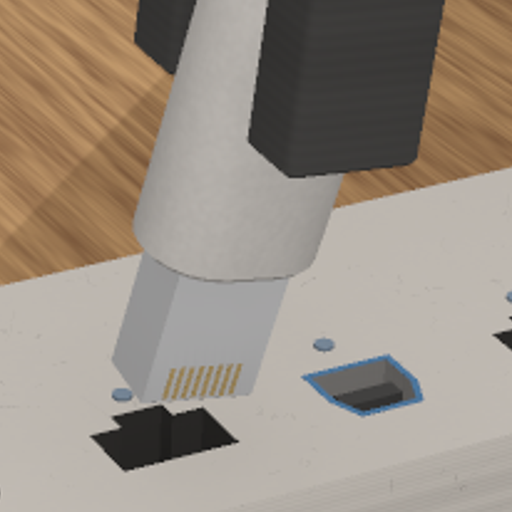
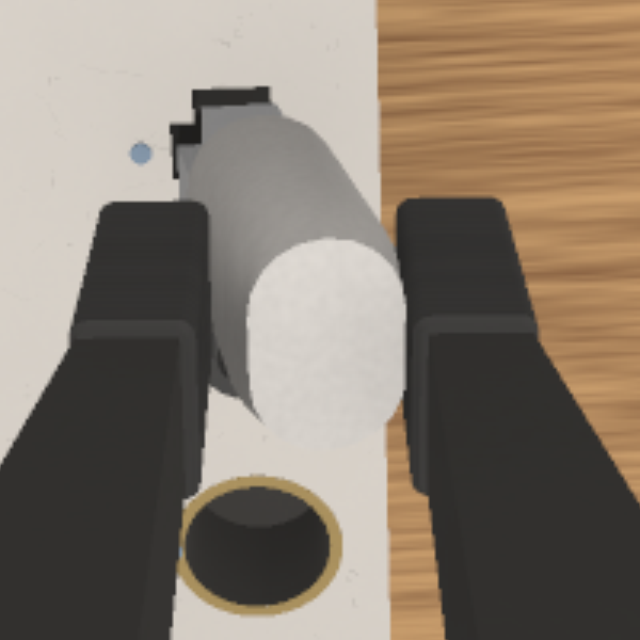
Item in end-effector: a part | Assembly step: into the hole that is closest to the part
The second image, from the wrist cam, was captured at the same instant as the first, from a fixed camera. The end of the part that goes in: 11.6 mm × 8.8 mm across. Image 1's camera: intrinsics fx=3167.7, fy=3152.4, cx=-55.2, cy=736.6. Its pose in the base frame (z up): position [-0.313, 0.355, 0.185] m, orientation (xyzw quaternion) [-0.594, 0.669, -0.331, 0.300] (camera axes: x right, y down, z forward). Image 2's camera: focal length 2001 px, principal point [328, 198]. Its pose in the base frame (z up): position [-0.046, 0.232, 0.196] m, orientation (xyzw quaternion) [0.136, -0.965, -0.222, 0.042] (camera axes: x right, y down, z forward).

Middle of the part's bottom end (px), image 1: [180, 379]
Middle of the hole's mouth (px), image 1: [164, 439]
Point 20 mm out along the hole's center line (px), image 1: [171, 249]
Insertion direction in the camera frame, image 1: [0.01, 0.80, 0.60]
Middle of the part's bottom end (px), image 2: [240, 168]
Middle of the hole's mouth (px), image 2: [234, 149]
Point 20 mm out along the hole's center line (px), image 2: [229, 250]
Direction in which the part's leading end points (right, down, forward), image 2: [-0.17, -0.28, 0.95]
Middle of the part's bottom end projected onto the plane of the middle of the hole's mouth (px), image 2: [241, 138]
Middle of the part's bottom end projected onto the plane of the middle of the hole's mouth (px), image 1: [177, 439]
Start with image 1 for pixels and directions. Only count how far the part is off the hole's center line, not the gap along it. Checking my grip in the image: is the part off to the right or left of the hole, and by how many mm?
Right, 1.3 mm
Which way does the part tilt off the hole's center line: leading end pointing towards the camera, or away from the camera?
Away
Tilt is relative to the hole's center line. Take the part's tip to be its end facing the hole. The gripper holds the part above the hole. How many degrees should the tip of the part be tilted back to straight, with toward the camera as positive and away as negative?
+3°
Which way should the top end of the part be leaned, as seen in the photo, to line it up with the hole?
Left
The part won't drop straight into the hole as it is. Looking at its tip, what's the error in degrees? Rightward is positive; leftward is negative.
-13°
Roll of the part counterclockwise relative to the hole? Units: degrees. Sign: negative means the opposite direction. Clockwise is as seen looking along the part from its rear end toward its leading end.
-1
